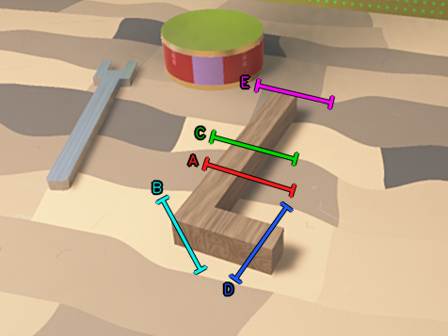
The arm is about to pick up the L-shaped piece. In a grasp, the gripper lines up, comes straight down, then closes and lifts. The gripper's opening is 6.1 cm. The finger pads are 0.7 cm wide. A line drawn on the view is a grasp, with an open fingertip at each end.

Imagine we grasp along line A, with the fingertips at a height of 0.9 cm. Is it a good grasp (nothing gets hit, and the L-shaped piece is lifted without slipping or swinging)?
Yes.
